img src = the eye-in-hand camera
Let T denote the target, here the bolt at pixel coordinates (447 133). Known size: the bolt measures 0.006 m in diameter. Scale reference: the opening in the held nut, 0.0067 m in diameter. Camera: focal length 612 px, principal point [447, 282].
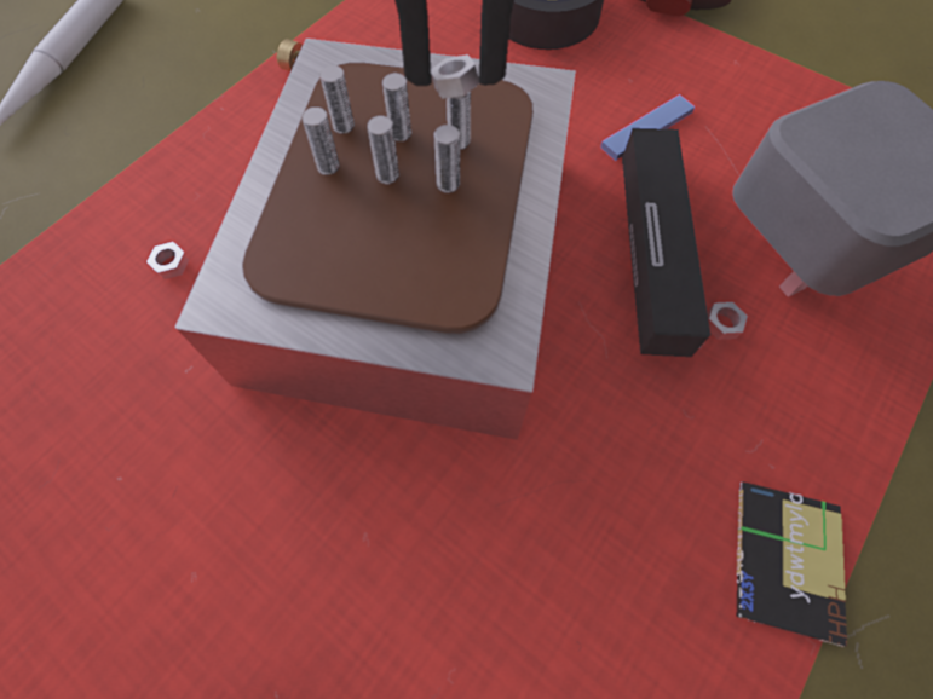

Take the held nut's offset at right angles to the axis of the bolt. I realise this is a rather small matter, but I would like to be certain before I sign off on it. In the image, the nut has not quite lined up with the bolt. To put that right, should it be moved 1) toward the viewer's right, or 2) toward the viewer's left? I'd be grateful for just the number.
2

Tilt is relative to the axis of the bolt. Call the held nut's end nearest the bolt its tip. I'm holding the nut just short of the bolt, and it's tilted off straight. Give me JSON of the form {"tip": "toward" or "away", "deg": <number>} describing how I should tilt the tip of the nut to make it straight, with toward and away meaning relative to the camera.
{"tip": "away", "deg": 15}

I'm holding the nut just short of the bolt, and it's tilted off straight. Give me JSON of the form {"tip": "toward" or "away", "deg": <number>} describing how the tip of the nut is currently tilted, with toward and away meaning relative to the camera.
{"tip": "toward", "deg": 15}

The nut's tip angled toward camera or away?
toward

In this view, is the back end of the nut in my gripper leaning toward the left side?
Yes

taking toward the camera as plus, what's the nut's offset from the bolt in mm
-12.1 mm

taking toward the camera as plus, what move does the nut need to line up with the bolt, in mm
+12.1 mm

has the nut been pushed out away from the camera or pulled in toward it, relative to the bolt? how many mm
pushed out away from the camera, 12.1 mm
